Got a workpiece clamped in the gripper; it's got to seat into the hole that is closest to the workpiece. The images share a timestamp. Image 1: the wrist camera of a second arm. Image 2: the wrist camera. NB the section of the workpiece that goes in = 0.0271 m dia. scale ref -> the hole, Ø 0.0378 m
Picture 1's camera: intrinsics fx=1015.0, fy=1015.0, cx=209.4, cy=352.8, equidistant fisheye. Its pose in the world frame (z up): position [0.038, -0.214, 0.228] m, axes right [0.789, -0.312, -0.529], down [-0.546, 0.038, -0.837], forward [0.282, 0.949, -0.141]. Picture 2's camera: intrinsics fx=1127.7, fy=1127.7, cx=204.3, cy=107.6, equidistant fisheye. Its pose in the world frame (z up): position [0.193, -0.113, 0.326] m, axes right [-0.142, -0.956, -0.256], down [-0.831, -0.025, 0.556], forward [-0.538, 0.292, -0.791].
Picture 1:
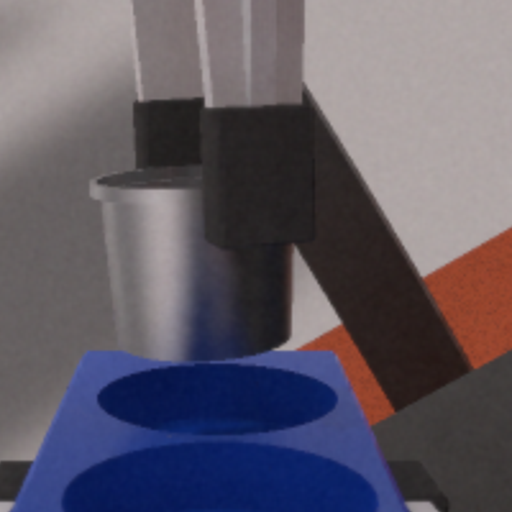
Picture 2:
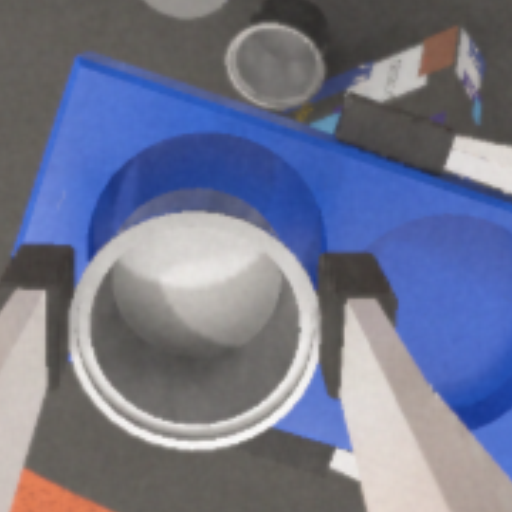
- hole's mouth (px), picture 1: [217, 395]
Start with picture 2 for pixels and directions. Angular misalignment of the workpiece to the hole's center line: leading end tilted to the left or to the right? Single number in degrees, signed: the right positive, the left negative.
-0.7
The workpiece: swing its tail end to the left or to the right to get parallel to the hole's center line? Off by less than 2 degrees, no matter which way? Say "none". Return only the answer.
none
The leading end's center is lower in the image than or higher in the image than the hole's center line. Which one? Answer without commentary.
lower
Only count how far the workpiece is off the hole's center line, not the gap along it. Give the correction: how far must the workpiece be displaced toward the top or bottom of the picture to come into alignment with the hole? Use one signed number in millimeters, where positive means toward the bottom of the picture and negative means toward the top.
-1.7 mm
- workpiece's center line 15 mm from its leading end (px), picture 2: [195, 309]
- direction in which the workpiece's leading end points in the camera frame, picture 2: [0.00, -0.15, 0.99]
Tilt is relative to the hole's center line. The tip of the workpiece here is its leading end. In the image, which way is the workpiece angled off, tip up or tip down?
Tip up
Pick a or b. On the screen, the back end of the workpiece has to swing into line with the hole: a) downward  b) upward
b
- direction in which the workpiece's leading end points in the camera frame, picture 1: [0.04, 0.96, 0.28]
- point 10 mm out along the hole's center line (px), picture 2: [205, 267]
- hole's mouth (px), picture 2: [206, 251]
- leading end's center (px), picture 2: [196, 276]
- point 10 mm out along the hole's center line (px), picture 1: [217, 333]
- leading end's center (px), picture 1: [204, 336]
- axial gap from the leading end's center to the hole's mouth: 9.3 mm
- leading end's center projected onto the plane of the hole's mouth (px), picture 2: [197, 262]
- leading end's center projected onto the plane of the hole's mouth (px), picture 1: [204, 393]
